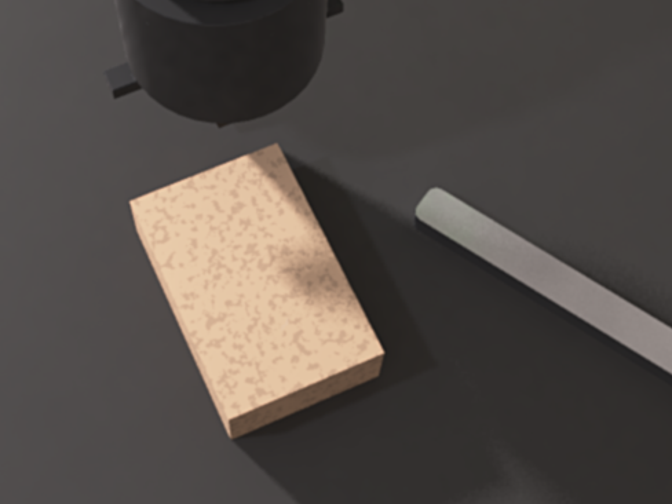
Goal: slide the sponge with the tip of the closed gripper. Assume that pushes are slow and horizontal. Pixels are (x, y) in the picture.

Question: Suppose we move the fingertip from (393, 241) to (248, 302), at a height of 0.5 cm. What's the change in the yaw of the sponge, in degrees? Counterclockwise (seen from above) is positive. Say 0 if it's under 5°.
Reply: 0
